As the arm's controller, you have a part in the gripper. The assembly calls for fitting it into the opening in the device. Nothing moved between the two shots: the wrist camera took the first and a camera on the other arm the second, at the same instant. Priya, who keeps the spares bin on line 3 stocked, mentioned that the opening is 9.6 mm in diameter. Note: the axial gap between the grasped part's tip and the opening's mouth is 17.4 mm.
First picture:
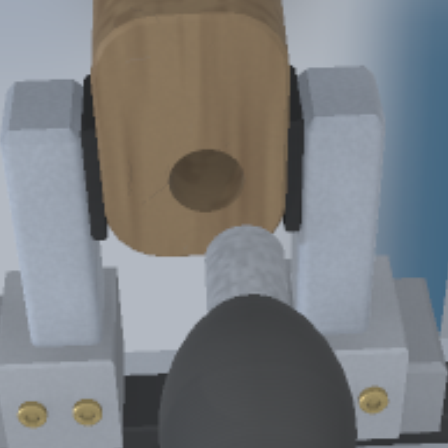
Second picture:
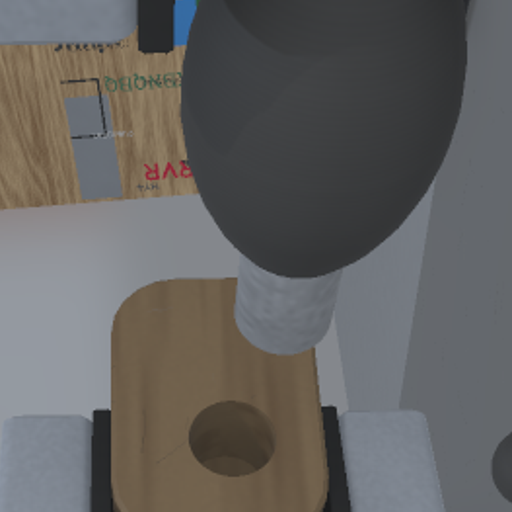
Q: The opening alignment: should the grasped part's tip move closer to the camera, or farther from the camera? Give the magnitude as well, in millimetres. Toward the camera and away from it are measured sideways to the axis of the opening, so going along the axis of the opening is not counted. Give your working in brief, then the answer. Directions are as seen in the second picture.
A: The second picture: leading end at [282, 316], opening at [232, 438]
The first picture: leading end at [244, 255], opening at [206, 181]
Let g be the gap along the axis, d the offset away from the second picture's camera, and s the offset to the right in the second picture
s ≈ 3.3 mm
In the second picture it looks 12.0 mm out along the axis: 0.52 g + 0.86 d - 0.02 s = 12.0
In the first picture it looks 8.4 mm out along the axis: 0.62 g - 0.77 d + 0.16 s = 8.4
Solving: g = 17.2 mm, d = 3.6 mm
Answer: 3.6 mm closer

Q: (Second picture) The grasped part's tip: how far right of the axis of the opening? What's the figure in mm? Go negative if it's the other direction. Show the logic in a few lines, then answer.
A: Leading end at [282, 316], opening at [232, 438]
Gap along the axis ≈ 17.4 mm
Pushed straight in, it lands at [266, 414]
Its miss has a component of 29.9 px right
Scale that way ≈ 9.15 px/mm
Offset = 29.9 / 9.15 = 3.3 mm
Answer: 3.3
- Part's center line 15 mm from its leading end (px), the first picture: [251, 348]
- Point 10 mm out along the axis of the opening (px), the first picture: [209, 234]
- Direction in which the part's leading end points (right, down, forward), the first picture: [-0.03, -0.82, 0.58]
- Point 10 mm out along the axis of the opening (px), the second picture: [238, 386]
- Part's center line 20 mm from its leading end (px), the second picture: [307, 161]
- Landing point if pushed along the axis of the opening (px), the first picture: [237, 160]

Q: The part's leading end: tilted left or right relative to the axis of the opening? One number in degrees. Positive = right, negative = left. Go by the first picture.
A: 0
